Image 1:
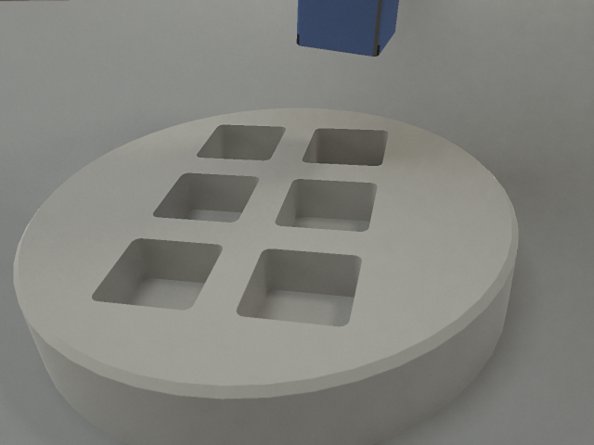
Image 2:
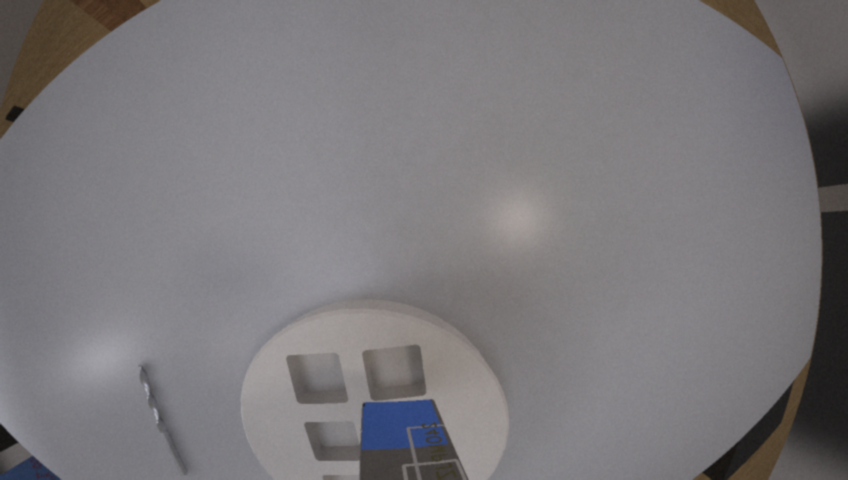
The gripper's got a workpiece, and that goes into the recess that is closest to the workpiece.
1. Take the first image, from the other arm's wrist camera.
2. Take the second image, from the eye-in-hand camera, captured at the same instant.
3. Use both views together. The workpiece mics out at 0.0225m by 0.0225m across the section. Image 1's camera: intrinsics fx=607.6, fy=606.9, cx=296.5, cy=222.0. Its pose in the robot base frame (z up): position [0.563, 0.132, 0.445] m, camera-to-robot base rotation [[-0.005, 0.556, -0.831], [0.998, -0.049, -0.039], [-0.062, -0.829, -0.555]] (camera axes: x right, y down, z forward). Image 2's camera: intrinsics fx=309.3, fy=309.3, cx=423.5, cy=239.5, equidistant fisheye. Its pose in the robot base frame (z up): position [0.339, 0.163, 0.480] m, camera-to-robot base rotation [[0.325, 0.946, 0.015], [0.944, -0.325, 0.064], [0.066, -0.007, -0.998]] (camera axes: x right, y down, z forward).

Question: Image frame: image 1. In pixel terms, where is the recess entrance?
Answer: (346, 145)
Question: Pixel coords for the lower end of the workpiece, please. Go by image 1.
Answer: (347, 38)
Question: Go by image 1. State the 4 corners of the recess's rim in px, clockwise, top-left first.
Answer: (315, 127), (389, 130), (381, 166), (300, 162)
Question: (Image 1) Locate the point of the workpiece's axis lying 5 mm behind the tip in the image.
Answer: (348, 20)
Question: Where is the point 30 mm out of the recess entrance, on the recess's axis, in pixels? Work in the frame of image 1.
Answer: (344, 52)
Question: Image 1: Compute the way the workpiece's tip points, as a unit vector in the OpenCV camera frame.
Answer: [-0.03, 0.82, 0.57]
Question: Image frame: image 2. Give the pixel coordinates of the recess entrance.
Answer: (394, 374)
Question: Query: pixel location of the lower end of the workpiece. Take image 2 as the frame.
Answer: (399, 429)
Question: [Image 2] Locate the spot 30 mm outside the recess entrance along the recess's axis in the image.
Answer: (392, 409)
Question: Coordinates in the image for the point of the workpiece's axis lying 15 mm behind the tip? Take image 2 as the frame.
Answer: (404, 457)
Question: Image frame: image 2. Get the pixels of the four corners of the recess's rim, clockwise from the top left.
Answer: (361, 350), (420, 343), (427, 395), (371, 401)
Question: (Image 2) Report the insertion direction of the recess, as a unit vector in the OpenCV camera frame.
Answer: [-0.07, 0.01, 1.00]
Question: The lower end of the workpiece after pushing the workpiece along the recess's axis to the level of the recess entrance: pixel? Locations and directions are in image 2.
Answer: (399, 383)
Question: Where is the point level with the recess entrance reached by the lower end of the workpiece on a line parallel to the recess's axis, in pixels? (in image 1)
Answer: (349, 153)
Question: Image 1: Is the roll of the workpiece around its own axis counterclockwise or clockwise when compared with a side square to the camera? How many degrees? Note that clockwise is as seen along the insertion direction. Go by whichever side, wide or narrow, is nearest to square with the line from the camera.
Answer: clockwise, 14 deg
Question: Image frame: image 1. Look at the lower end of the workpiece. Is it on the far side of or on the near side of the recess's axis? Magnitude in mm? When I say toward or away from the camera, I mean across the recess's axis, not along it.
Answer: near side, 5 mm
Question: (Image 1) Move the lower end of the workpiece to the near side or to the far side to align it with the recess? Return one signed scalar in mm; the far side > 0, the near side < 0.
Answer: 5
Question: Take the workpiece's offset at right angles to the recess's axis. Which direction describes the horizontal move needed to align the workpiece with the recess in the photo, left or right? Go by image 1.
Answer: Left
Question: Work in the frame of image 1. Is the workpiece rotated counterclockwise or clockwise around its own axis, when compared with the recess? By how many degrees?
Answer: clockwise, 7 deg
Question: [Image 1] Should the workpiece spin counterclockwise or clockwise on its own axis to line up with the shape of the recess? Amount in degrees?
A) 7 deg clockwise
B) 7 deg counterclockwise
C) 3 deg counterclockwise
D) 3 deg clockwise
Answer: B
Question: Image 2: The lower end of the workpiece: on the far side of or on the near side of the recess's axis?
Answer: far side
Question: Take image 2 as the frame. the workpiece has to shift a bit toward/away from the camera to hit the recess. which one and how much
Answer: toward, 4 mm
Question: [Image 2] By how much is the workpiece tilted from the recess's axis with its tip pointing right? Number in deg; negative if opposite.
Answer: -5
